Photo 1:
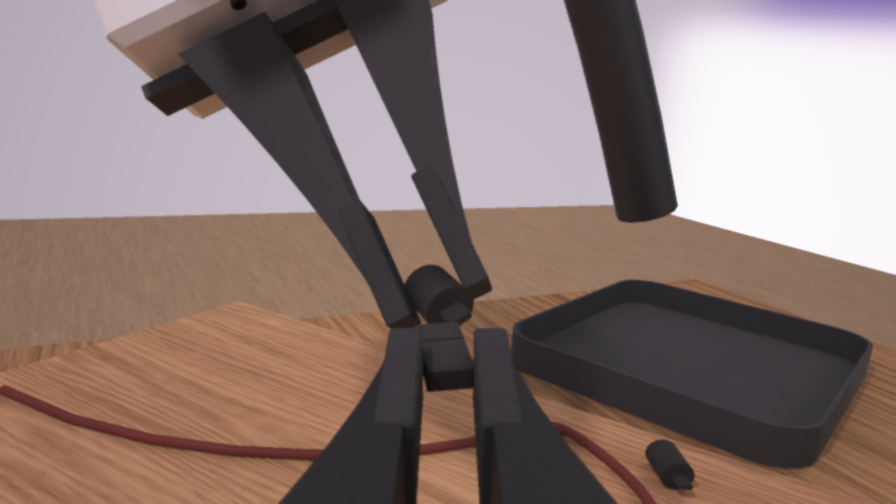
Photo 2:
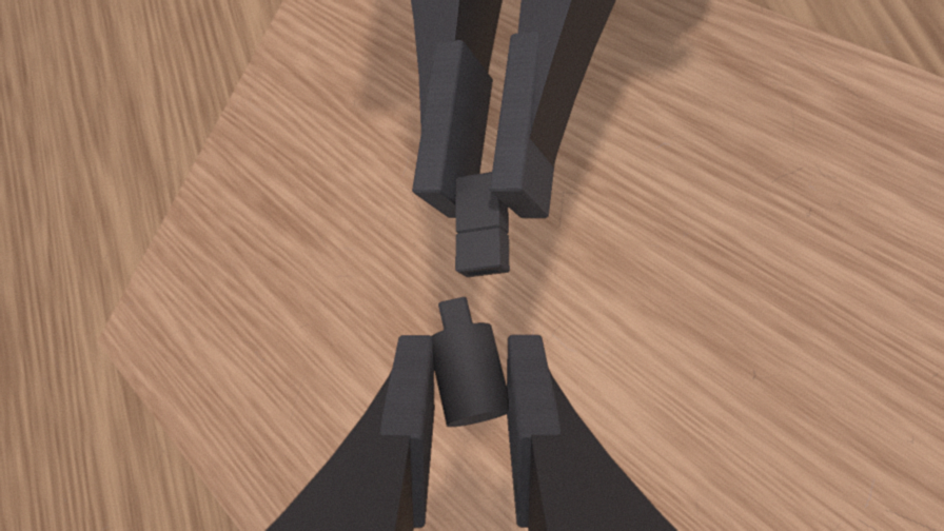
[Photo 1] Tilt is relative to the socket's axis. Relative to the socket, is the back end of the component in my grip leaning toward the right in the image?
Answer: No
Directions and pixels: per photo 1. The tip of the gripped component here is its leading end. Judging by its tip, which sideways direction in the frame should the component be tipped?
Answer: Left
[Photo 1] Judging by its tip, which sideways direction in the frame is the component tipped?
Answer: Right
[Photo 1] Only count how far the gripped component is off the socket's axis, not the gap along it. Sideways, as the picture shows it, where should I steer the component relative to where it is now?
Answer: Further left
